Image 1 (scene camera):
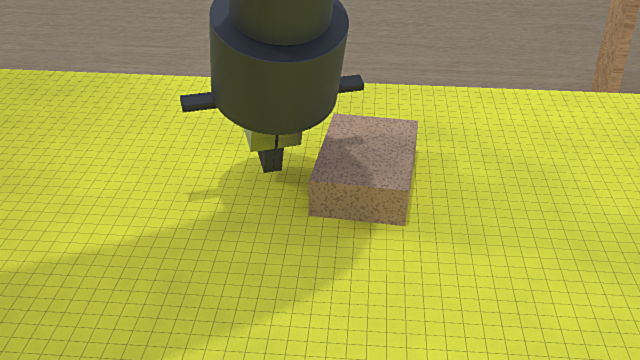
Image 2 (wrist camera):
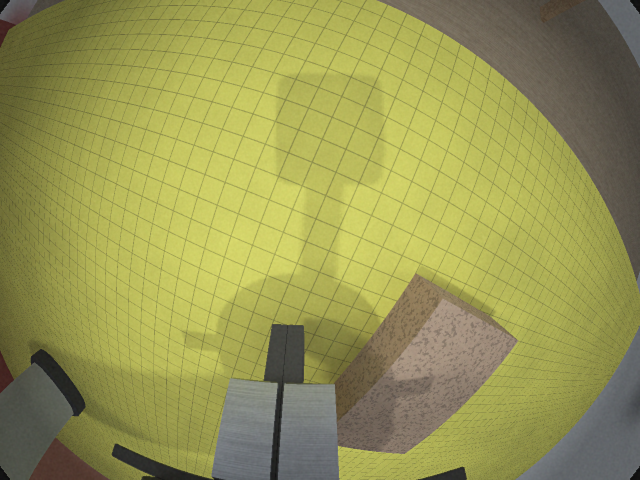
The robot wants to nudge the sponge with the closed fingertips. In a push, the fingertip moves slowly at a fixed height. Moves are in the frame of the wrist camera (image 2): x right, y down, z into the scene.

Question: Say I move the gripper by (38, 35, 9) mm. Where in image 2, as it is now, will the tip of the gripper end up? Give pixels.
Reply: (367, 387)

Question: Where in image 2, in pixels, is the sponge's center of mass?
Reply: (413, 383)

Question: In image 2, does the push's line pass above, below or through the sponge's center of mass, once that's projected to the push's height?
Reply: Below it

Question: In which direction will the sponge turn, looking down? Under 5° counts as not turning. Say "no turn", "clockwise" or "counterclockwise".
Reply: counterclockwise

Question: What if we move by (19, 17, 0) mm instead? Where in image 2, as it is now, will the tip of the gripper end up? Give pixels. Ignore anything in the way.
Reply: (331, 370)

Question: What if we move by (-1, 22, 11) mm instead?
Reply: (292, 367)

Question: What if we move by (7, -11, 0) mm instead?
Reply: (305, 314)
